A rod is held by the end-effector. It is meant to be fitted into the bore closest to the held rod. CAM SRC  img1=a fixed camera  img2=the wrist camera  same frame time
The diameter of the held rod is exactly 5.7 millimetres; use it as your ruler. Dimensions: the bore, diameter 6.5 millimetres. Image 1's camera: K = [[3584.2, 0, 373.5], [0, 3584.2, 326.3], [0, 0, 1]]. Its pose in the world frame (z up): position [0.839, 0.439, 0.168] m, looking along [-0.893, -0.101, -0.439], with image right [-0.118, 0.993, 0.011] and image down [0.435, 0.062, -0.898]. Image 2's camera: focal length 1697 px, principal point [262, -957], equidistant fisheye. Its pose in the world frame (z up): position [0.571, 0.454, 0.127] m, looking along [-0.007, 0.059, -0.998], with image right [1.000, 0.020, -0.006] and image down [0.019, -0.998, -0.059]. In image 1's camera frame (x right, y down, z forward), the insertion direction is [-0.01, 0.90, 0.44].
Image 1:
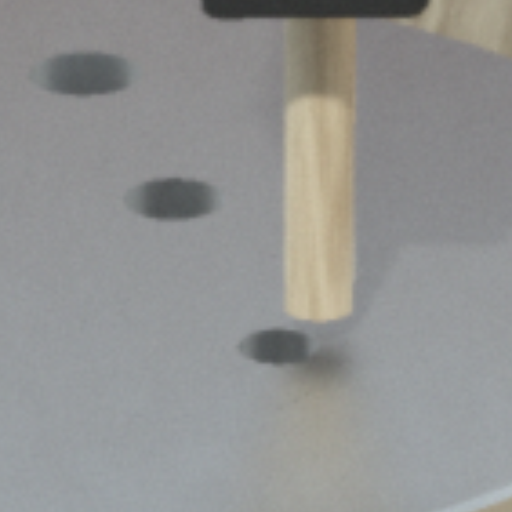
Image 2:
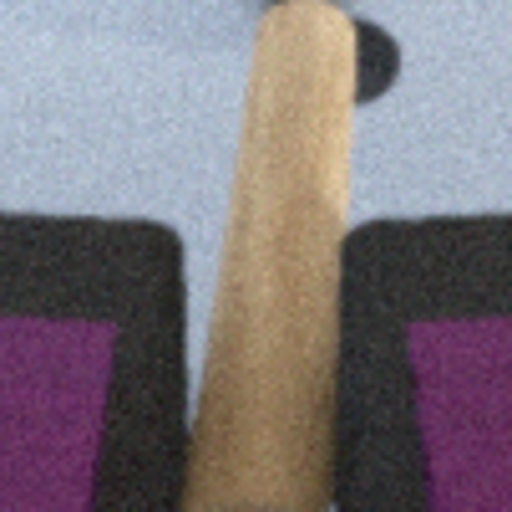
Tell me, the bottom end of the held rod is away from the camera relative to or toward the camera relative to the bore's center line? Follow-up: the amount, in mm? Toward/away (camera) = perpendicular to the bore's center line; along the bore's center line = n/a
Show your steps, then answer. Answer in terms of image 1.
Image 1: tip at [318, 307], bore at [277, 346]
Image 2: tip at [305, 40], bore at [346, 63]
Let g be the gap along the axis, d the offset away from image 1's camera, and s the offset to the right in image 1
s ≈ 3.4 mm
In image 1 it looks 3.2 mm out along the axis: 0.9 g + 0.44 d = 3.2
In image 2 it looks -2.2 mm across the axis (right is positive): -1.0 d - 0.04 s = -2.2
Solving: g = 2.5 mm, d = 2.1 mm
Answer: away, 2.1 mm

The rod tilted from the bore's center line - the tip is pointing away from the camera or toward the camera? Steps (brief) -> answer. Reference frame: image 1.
If it were straight, the rod would be seen about 64° from end-on
It's seen about 68° from end-on
Its tail end leans 68 - 64 = 4° away from the camera, so its tip points toward the camera
Answer: toward

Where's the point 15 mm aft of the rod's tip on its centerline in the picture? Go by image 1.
[319, 136]

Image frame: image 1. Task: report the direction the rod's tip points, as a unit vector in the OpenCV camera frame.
[-0.01, 0.92, 0.38]

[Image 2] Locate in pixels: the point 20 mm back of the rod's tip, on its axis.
[284, 245]

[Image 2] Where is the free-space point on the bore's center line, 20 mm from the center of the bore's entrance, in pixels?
[362, 261]

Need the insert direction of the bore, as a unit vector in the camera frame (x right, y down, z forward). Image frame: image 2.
[0.01, 0.06, 1.00]

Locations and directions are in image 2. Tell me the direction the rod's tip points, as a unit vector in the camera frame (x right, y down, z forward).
[0.07, 0.05, 1.00]

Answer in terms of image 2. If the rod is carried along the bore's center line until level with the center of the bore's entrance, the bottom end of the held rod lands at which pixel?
[304, 19]

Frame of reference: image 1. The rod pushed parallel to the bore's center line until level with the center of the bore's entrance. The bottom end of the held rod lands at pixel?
[318, 335]

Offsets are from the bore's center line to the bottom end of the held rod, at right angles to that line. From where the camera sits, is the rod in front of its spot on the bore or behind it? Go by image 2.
in front

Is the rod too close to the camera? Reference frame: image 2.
Yes.
